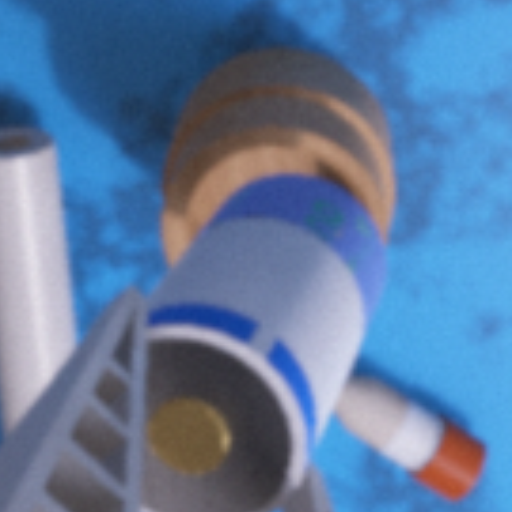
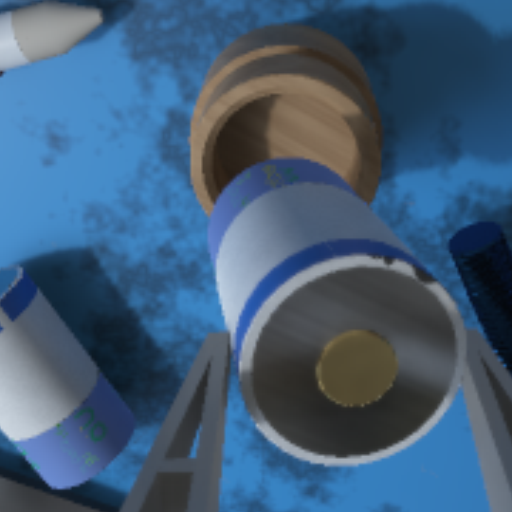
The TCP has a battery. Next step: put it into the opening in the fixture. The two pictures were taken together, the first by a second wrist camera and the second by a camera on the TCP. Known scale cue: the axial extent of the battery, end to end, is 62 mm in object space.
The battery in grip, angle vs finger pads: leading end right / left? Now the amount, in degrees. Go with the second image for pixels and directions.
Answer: 10 degrees left
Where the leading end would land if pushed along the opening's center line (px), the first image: [299, 211]
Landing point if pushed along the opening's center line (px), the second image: [286, 196]
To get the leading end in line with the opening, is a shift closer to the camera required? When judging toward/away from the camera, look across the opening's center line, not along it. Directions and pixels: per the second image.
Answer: Yes
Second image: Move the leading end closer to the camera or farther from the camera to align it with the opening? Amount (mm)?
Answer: 7 mm closer
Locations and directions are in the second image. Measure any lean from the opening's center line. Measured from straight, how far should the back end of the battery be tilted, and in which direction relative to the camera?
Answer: 8°, away from the camera
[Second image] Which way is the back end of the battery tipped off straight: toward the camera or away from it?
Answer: The back end is tipped toward the camera.
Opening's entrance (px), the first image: [273, 232]
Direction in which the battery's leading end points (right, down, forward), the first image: [0.22, -0.28, 0.93]
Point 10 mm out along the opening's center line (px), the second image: [285, 185]
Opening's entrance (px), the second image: [285, 168]
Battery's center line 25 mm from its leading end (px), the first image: [259, 319]
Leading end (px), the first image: [296, 258]
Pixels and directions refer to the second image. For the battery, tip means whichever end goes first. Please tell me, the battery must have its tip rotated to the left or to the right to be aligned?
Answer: To the right.
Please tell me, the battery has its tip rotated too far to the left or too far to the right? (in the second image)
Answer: Too far to the left.
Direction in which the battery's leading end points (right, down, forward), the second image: [-0.16, -0.33, 0.93]
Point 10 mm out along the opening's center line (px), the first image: [271, 255]
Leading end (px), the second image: [286, 233]
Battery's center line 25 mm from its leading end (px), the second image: [308, 275]
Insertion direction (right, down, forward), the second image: [0.01, -0.46, 0.89]
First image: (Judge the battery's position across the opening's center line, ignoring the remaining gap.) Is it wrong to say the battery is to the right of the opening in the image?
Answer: No
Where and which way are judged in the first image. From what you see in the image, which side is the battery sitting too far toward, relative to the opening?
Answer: The right
